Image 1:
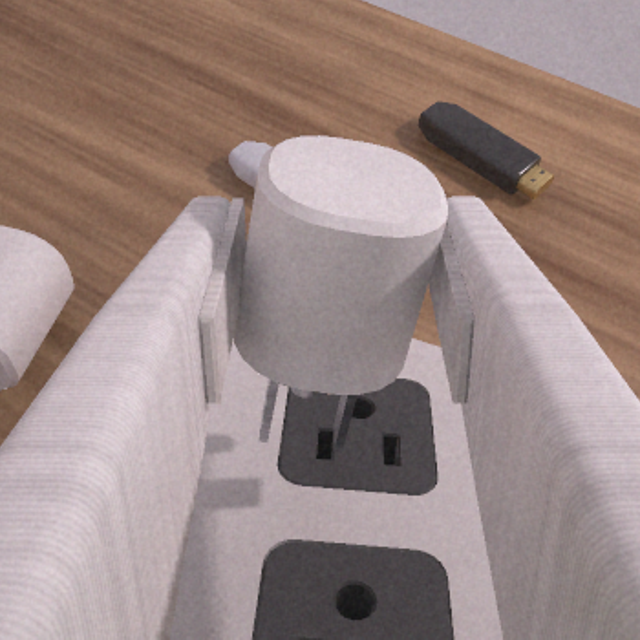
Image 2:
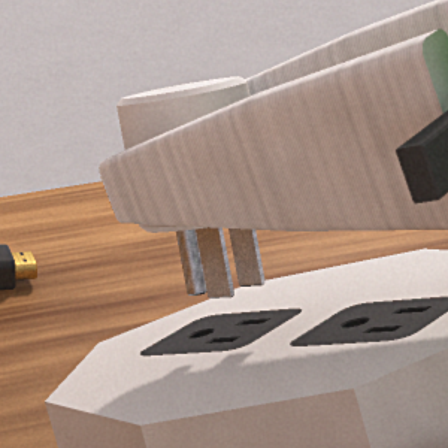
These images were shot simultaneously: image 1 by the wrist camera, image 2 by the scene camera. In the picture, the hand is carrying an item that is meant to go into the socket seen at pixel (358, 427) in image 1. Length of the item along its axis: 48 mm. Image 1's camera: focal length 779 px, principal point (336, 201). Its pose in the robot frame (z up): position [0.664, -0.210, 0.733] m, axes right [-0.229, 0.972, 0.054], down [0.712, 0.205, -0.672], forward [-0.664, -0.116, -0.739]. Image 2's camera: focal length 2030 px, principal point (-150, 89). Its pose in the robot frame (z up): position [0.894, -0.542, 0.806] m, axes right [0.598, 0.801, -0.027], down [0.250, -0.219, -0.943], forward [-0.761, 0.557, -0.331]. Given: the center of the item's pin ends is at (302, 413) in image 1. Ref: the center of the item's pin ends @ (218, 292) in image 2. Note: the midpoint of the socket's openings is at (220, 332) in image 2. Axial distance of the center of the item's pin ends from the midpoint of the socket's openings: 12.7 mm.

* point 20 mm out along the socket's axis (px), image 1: (367, 345)
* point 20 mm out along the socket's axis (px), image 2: (197, 252)
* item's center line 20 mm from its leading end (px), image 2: (202, 207)
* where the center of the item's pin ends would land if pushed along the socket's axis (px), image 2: (233, 345)
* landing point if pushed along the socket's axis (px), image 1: (298, 466)
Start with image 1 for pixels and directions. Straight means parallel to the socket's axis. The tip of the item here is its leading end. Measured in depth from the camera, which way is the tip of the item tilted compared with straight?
Away from the camera
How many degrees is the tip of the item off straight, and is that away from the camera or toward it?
2°, away from the camera
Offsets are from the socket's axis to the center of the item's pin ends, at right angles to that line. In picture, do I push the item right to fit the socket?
Yes
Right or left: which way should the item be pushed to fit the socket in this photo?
It should be pushed to the right.
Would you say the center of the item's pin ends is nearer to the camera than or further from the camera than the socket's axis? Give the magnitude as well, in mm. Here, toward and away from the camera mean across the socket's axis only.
nearer, 11.9 mm
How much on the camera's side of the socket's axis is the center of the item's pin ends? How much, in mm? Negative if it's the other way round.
+11.9
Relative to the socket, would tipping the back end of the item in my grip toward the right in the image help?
No
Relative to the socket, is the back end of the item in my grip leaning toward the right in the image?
Yes
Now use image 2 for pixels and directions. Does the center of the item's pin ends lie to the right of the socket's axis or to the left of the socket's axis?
right
